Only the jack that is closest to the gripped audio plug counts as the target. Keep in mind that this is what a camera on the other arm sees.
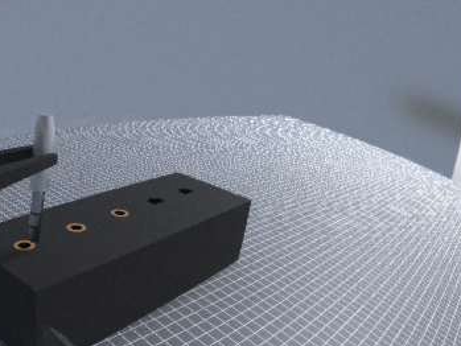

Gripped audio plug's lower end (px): [33, 240]
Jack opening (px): [24, 245]
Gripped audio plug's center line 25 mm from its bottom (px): [37, 197]
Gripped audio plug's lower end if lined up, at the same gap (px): [24, 238]
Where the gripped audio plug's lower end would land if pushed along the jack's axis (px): [33, 247]
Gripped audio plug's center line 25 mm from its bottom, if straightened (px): [32, 196]
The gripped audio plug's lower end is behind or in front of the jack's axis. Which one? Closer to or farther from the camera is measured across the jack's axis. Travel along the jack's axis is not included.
In front
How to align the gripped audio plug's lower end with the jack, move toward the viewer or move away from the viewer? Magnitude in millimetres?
2.8 mm away
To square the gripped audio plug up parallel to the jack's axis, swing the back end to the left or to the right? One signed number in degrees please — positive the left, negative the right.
6
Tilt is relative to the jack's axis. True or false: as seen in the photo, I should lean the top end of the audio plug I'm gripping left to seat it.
True
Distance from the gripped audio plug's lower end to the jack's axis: 5.6 mm
